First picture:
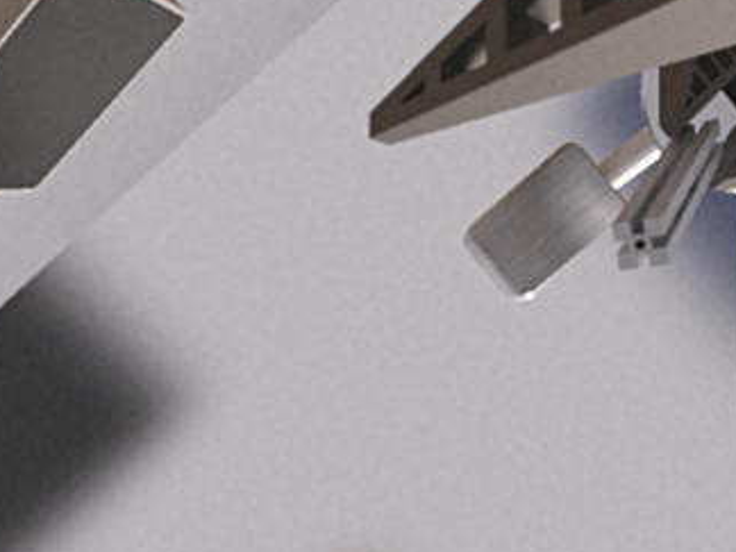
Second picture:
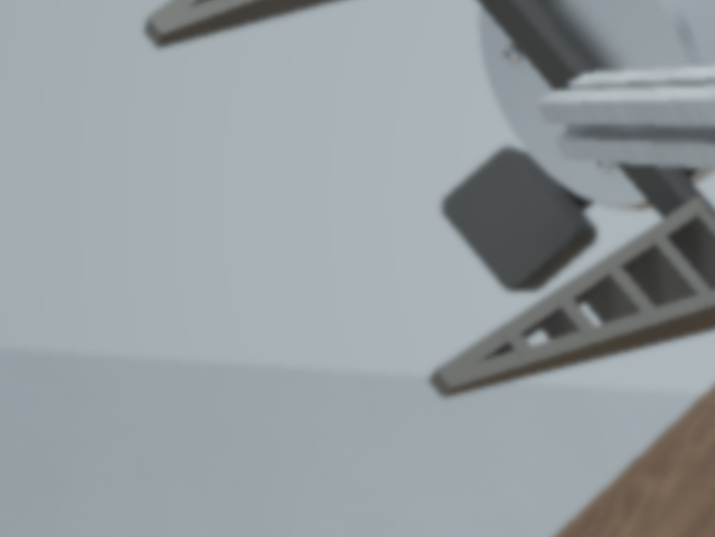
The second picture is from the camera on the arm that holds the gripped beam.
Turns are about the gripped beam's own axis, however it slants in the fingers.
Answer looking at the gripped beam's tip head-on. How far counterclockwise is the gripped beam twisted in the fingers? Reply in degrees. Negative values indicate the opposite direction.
-30
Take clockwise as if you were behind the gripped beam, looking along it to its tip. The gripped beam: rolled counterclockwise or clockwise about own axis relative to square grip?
Counterclockwise
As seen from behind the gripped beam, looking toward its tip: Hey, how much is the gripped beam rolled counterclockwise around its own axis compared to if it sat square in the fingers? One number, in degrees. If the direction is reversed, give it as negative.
30
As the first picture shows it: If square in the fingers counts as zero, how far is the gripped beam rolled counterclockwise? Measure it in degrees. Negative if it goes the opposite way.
-30
